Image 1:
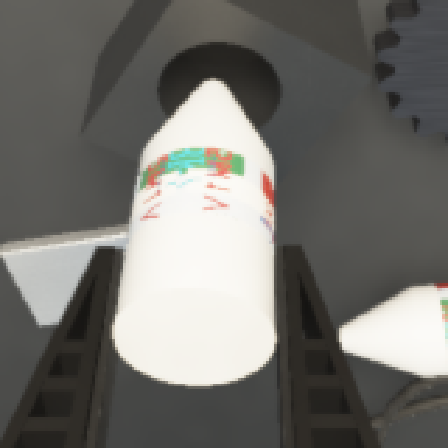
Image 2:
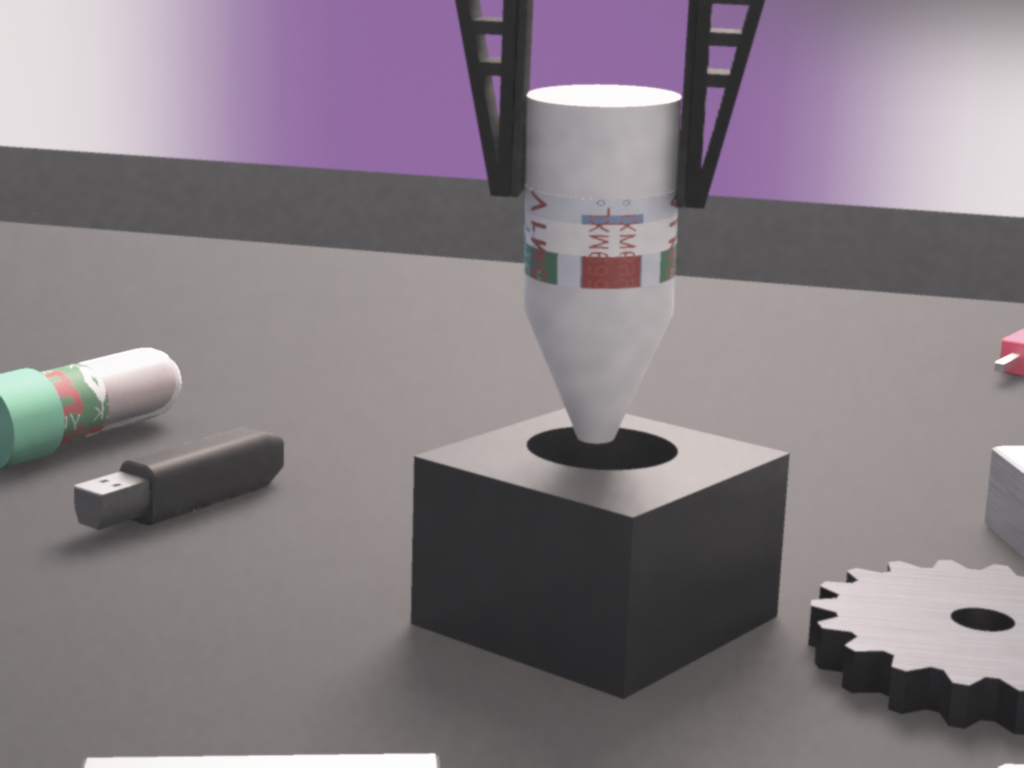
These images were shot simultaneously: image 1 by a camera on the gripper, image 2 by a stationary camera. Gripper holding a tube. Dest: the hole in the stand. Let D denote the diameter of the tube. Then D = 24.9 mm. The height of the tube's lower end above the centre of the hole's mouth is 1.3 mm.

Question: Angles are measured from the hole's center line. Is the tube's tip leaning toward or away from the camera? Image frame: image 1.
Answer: It's leaning toward the camera.
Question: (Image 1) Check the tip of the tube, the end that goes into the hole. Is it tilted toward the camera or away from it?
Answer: Toward the camera
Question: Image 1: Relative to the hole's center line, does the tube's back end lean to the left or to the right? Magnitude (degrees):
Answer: 1° left
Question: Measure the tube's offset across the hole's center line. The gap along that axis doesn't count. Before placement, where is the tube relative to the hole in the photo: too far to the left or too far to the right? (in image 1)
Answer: It's too far to the left.
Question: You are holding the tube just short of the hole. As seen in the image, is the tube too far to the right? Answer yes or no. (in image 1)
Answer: No
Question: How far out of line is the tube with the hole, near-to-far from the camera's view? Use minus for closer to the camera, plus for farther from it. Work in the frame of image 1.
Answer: -1 mm
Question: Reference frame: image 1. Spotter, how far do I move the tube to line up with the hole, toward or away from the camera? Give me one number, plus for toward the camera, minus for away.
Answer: -1 mm
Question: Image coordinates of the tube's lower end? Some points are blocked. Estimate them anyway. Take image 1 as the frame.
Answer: (213, 92)
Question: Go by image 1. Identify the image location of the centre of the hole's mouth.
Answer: (219, 92)
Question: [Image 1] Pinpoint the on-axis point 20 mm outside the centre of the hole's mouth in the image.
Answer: (216, 158)
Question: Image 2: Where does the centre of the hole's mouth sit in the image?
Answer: (602, 447)
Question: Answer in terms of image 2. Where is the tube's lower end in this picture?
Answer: (595, 437)
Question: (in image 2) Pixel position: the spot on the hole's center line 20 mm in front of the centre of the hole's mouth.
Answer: (607, 332)
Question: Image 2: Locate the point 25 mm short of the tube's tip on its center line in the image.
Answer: (599, 294)
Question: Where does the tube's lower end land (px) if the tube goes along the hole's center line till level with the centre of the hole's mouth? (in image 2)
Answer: (595, 444)
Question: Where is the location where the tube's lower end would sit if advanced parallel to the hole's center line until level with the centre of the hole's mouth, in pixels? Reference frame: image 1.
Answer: (213, 88)
